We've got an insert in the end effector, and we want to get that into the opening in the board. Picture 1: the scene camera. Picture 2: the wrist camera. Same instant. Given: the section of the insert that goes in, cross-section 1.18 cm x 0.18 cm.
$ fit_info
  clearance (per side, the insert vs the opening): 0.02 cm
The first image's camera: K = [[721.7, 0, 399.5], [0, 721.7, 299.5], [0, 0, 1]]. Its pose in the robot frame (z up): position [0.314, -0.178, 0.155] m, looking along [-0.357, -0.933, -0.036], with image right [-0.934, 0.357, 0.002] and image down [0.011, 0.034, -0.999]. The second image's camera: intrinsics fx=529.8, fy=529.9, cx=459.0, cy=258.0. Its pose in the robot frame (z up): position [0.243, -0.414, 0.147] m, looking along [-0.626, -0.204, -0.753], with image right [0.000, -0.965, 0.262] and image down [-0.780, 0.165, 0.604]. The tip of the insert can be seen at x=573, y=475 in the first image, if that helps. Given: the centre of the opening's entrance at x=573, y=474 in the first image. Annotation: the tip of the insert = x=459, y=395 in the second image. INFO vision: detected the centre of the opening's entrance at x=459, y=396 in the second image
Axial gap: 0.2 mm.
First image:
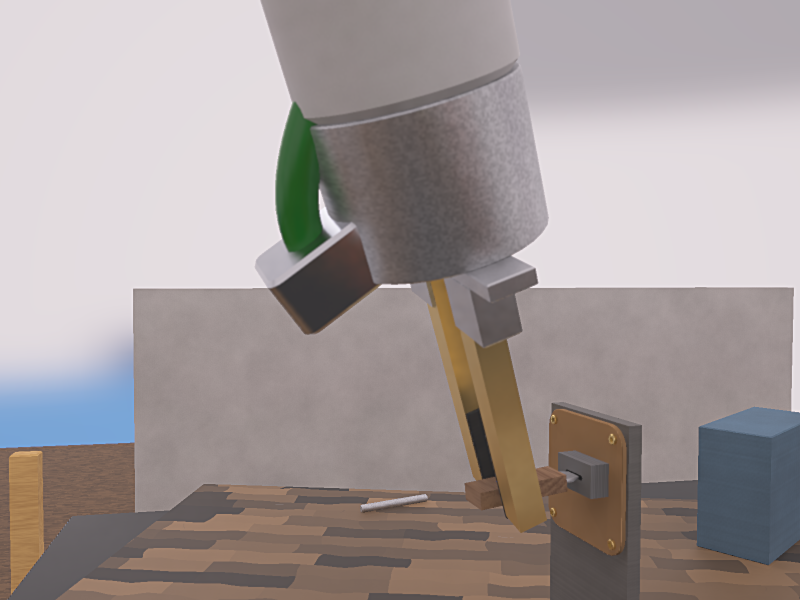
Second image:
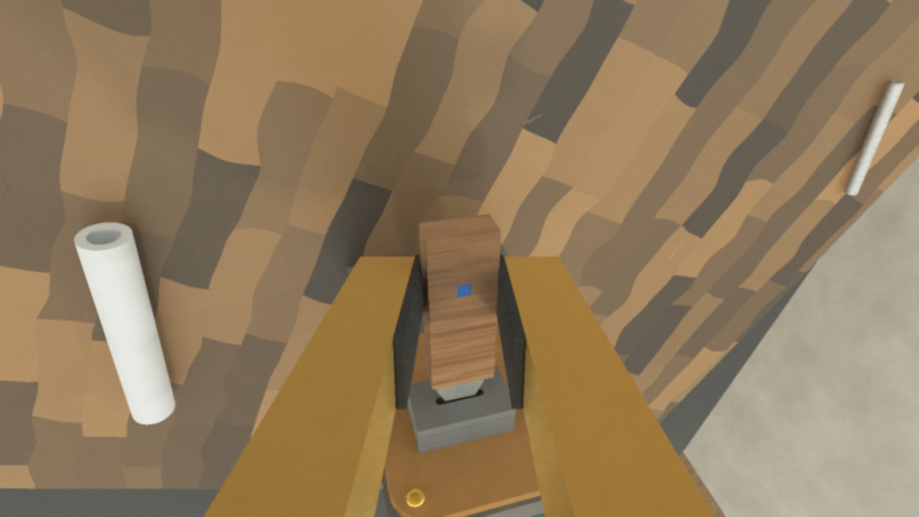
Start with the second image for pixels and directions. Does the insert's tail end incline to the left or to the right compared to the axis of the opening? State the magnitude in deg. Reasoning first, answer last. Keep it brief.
Leading end at x=459, y=395
30 mm back along its center line: x=459, y=297
If it were straight, that would be at x=459, y=306
The difference has a component of 0.2 px to the left
At about 4.78 px/mm, that's 0.2 / 4.78 = 0.0 mm
Its tail end leans asin(0.0 / 30) = 0° that way
So: 0°

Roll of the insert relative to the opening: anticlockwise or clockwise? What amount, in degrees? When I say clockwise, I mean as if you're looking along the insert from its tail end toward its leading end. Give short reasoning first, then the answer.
Across its leading end, its midline runs from x=443, y=399 to x=475, y=392
Matched to the opening, that would run from x=443, y=399 to x=475, y=392
So it's rolled about 0°
So: 0°

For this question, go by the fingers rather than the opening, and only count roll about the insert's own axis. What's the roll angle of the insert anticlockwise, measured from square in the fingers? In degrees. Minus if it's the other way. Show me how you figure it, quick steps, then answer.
Across its leading end, its midline runs from x=443, y=399 to x=475, y=392
Square in the fingers, that would run from x=443, y=395 to x=476, y=395
So it's rolled about 15° anticlockwise
So: 15

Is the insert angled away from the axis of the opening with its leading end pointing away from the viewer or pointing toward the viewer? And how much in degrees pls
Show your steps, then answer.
Leading end at x=459, y=395
30 mm back along its center line: x=459, y=297
If it were straight, that would be at x=459, y=306
The difference has a component of 9.5 px away from the viewer
At about 3.3 px/mm, that's 9.5 / 3.3 = 2.9 mm
Its tail end leans asin(2.9 / 30) = 6° that way, so its leading end points toward the viewer
So: 6° toward
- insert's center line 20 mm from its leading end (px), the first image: x=531, y=483
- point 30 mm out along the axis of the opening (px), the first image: x=511, y=481
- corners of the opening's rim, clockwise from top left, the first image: x=565, y=468, x=582, y=476, x=582, y=481, x=565, y=473
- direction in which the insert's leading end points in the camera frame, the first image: [0.94, -0.10, 0.33]
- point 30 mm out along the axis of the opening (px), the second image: x=459, y=307
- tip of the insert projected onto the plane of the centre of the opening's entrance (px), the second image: x=459, y=396
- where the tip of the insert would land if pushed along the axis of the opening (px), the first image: x=573, y=475
